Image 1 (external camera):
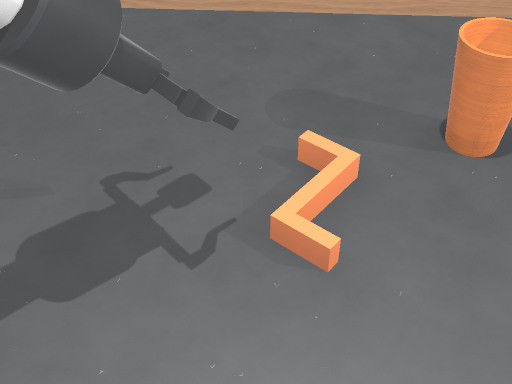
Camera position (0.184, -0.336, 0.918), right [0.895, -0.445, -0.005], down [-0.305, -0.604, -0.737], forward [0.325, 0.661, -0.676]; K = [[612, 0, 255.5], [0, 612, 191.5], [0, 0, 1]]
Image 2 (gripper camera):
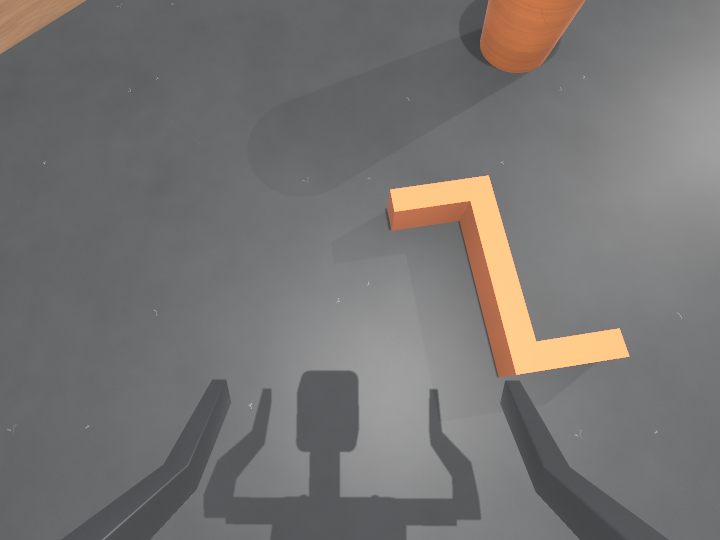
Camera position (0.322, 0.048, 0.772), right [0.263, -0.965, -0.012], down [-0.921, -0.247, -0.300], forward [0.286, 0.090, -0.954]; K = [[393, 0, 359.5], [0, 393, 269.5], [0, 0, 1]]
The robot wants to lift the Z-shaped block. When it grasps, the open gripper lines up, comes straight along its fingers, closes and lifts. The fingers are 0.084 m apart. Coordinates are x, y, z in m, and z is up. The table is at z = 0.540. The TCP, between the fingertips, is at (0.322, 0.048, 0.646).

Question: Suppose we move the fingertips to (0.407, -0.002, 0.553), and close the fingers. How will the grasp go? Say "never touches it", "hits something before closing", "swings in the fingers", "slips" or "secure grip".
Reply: secure grip
